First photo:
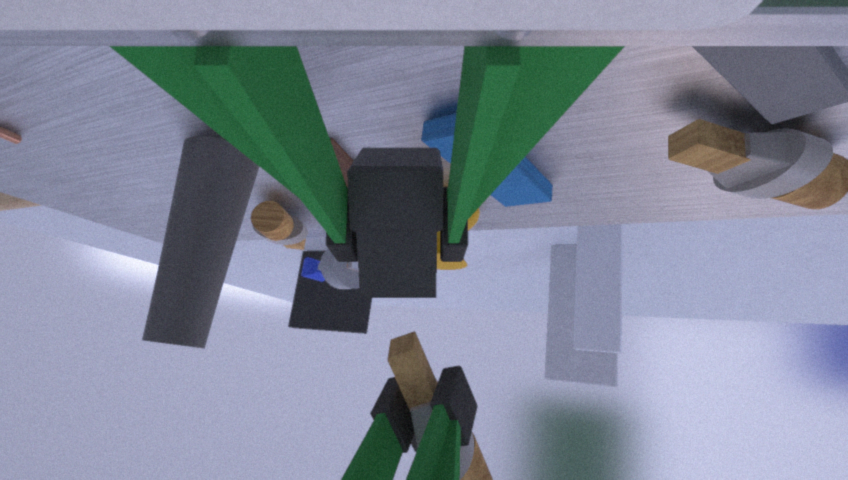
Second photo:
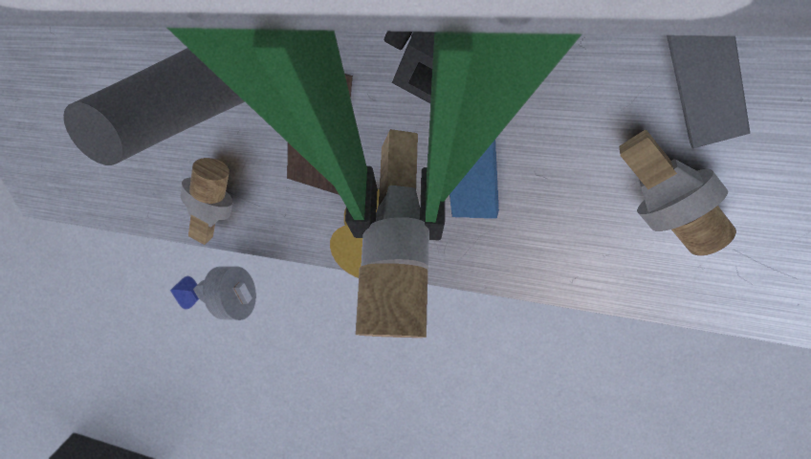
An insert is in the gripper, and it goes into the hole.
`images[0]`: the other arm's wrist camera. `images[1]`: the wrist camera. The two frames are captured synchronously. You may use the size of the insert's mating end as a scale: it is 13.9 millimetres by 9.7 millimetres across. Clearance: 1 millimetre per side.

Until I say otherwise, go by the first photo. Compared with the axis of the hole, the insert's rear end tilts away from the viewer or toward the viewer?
toward
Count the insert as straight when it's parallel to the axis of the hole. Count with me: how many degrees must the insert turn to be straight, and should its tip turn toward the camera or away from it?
6 degrees, toward the camera.
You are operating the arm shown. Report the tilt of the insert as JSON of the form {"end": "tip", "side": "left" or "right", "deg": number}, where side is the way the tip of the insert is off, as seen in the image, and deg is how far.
{"end": "tip", "side": "left", "deg": 21}
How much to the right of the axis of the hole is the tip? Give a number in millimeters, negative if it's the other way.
0
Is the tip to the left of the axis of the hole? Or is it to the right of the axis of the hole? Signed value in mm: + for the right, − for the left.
0
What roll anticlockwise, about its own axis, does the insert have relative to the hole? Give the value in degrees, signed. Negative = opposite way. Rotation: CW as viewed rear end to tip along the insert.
0
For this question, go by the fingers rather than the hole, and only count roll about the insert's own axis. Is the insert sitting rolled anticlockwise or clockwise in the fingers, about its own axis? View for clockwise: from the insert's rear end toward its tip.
clockwise
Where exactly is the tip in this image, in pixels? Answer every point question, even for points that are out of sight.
(401, 344)
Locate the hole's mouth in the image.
(400, 278)
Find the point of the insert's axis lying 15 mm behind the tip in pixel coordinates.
(417, 379)
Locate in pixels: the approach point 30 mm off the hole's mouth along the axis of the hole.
(401, 356)
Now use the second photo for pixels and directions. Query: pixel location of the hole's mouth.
(427, 80)
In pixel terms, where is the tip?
(399, 139)
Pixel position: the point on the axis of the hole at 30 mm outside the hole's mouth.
(393, 151)
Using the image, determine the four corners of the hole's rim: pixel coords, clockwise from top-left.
(418, 61), (448, 78), (435, 98), (408, 83)
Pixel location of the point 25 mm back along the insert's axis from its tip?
(396, 208)
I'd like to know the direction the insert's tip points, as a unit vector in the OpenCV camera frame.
[0.04, -0.97, 0.25]
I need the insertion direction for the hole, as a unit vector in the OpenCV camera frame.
[0.40, -0.88, 0.24]
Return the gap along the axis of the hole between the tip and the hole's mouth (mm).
25
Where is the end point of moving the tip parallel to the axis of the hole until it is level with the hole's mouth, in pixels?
(427, 80)
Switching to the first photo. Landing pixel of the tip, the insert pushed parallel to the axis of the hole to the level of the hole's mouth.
(400, 278)
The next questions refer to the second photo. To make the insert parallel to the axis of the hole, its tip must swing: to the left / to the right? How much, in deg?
21° right
